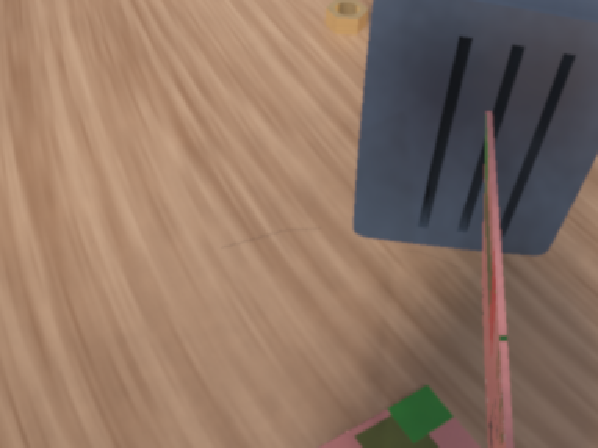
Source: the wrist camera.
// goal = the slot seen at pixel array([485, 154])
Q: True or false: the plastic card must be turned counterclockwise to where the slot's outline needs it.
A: False
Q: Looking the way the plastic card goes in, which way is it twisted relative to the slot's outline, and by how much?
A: Counterclockwise, 11°
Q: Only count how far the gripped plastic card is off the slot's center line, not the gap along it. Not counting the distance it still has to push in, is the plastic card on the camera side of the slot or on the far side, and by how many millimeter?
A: On the far side, 5.5 mm.
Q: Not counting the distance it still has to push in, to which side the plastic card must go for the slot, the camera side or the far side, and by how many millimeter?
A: To the camera side, 5.5 mm.
